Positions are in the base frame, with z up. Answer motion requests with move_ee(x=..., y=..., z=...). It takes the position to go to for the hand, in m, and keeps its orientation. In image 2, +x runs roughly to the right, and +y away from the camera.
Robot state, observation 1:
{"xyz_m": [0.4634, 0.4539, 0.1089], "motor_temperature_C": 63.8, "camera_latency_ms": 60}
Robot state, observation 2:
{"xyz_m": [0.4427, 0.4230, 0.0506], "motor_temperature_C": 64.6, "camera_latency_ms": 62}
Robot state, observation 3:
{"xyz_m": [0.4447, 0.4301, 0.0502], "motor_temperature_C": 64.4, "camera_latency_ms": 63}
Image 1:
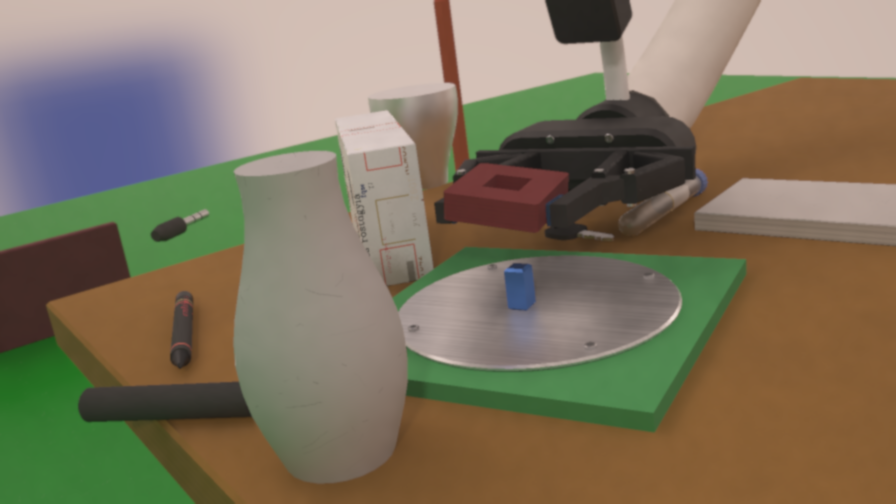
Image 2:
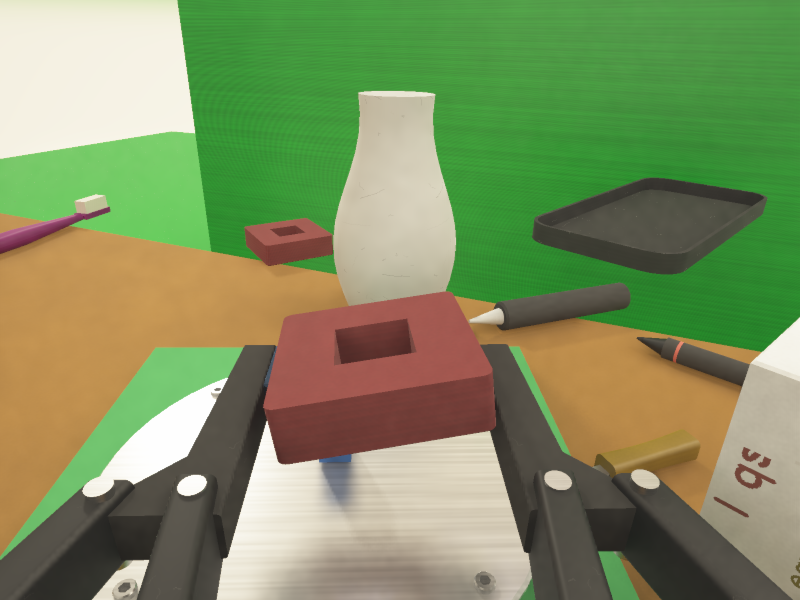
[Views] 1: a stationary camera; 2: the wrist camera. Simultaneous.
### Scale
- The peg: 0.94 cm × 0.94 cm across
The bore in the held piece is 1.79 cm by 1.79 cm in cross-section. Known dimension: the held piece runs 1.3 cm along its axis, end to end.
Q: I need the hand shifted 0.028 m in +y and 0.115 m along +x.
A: move_ee(x=0.5597, y=0.4581, z=0.0502)
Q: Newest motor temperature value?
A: 64.4 C
